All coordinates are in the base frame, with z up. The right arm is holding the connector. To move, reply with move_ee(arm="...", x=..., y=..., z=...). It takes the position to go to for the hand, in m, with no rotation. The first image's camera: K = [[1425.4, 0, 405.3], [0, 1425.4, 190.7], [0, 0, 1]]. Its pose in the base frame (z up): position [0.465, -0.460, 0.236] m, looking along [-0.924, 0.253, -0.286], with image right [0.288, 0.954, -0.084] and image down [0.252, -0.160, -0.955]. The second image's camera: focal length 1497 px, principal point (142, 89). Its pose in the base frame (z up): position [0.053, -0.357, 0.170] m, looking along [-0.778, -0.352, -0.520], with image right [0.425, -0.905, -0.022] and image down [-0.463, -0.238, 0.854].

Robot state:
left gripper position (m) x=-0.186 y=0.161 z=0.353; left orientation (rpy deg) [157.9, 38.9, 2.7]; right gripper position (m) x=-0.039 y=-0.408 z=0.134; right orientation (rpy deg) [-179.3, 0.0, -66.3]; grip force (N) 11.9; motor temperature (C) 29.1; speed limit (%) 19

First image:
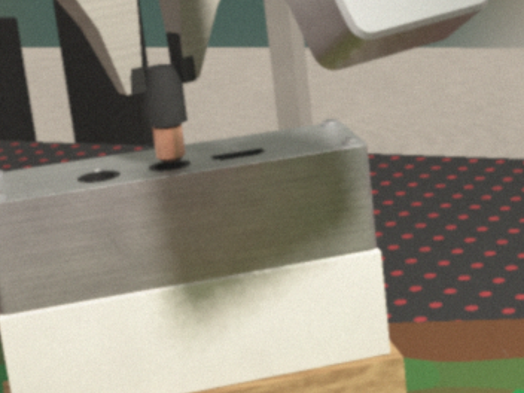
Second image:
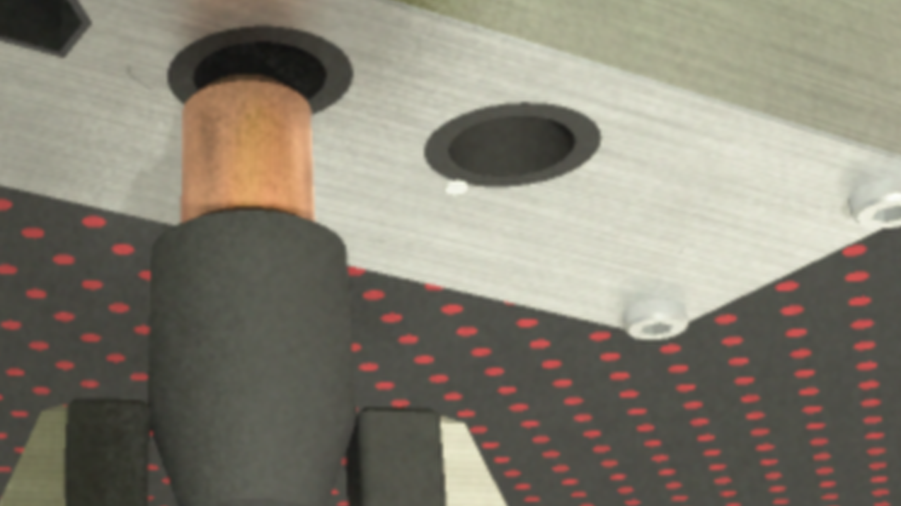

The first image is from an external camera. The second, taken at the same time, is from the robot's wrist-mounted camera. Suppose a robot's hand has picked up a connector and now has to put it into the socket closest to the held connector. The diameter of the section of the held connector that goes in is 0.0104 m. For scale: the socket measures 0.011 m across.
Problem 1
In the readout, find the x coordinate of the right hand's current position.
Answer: -0.039
